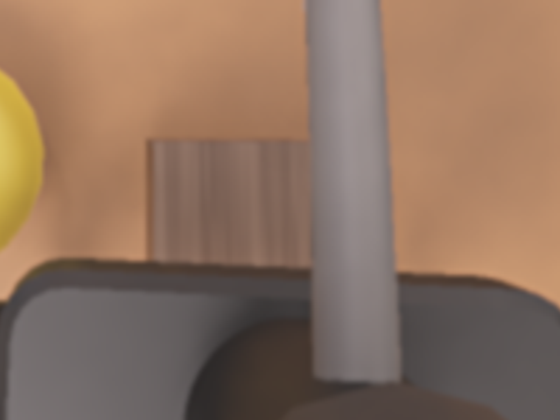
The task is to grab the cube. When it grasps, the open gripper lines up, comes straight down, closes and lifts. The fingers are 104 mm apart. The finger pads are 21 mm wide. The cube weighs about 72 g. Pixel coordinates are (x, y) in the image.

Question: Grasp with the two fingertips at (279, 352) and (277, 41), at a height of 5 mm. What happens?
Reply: It's held firmly, and lifts cleanly.
